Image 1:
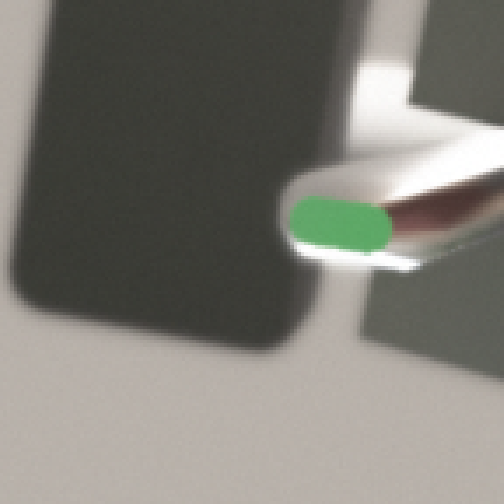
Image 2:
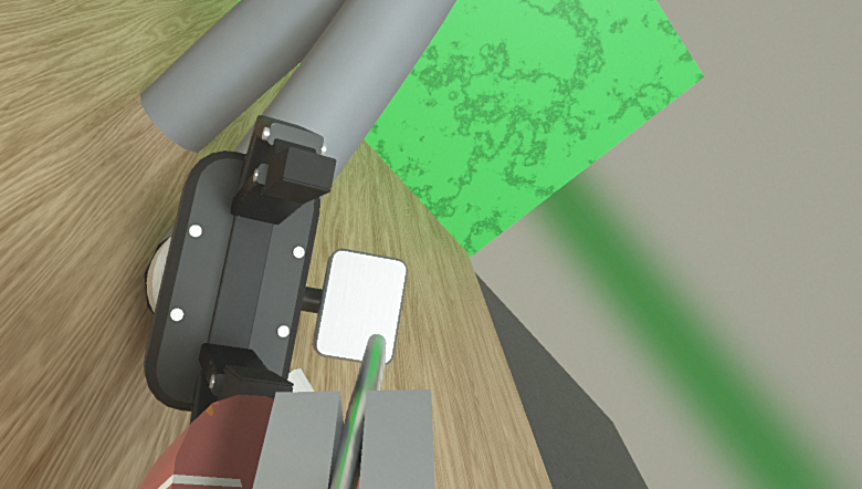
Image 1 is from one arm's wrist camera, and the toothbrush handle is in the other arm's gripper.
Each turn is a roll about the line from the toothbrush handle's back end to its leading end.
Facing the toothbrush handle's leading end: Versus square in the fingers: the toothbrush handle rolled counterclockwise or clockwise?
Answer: counterclockwise
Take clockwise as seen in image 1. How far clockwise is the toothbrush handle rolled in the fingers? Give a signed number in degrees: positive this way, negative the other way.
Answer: -5
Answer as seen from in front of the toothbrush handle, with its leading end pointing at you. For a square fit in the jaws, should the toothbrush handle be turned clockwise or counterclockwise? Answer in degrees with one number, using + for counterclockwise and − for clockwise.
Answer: -5
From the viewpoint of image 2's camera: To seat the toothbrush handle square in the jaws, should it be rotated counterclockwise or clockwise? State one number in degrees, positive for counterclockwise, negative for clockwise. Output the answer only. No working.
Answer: +5
